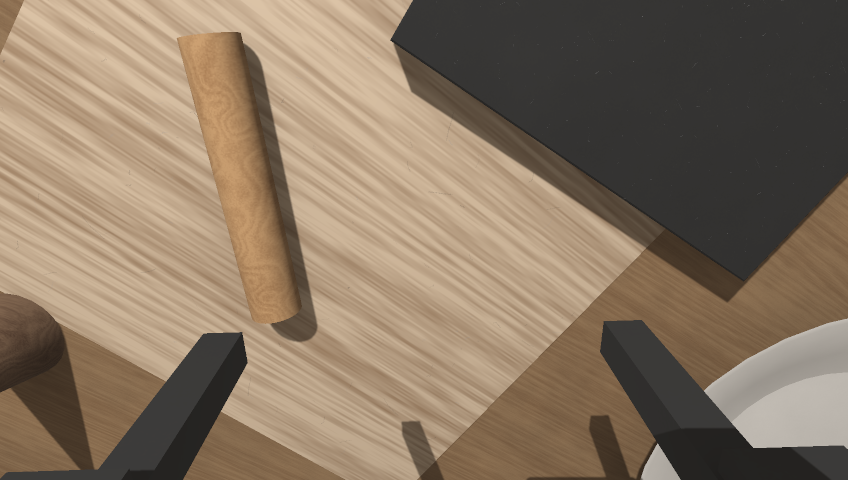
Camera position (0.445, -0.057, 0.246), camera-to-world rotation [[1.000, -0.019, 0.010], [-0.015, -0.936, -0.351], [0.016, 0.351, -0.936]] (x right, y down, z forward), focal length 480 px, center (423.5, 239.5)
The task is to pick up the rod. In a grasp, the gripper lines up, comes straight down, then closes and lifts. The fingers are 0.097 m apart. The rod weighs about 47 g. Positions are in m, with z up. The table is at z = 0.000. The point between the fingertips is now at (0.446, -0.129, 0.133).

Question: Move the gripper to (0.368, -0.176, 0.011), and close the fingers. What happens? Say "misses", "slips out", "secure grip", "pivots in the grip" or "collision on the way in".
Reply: secure grip
